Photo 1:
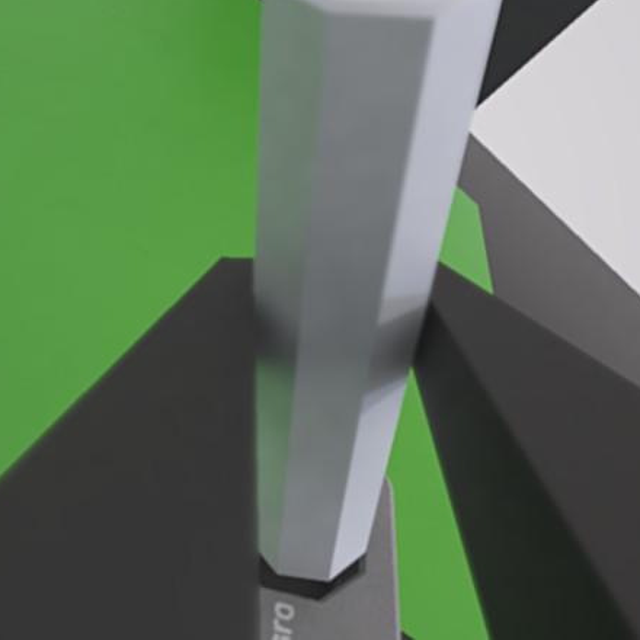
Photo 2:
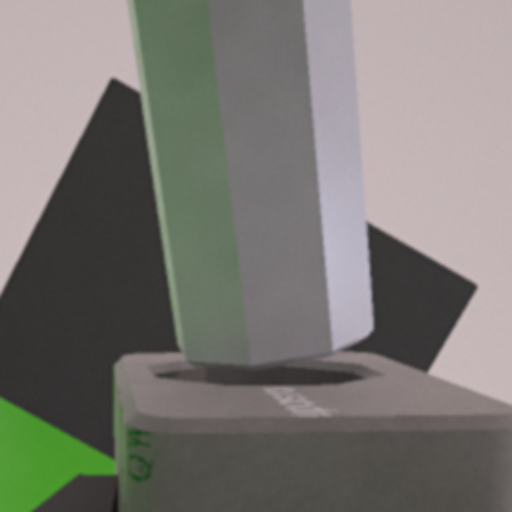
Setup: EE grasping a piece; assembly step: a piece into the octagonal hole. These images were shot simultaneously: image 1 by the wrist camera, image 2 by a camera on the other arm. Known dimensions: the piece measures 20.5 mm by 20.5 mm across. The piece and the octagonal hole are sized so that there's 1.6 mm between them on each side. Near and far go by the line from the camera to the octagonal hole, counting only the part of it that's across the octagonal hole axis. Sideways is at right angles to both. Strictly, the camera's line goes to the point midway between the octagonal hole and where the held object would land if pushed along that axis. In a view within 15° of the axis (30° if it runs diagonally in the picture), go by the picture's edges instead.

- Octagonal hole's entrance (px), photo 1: (295, 530)
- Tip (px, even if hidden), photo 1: (306, 523)
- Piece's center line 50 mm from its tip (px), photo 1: (331, 333)
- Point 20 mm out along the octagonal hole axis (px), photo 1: (323, 458)
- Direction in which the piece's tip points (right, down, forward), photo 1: [0.01, 0.75, 0.66]
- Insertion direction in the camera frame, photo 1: [-0.17, 0.80, 0.57]
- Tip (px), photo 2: (273, 343)
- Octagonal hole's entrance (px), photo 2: (261, 370)
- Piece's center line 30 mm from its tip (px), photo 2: (241, 52)
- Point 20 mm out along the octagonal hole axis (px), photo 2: (266, 184)
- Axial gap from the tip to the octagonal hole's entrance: 3.0 mm
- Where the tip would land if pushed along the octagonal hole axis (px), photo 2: (272, 370)
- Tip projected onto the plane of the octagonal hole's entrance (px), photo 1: (302, 533)
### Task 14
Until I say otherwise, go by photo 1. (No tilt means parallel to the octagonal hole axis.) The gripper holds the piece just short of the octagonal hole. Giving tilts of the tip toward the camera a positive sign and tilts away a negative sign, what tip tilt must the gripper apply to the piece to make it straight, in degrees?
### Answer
+10°
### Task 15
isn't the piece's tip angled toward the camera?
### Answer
no
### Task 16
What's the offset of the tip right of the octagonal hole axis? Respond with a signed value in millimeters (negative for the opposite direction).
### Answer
+1.2
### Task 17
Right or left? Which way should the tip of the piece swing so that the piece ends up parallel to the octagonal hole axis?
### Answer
Left
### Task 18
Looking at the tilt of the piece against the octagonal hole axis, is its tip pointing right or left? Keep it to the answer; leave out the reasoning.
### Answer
Right
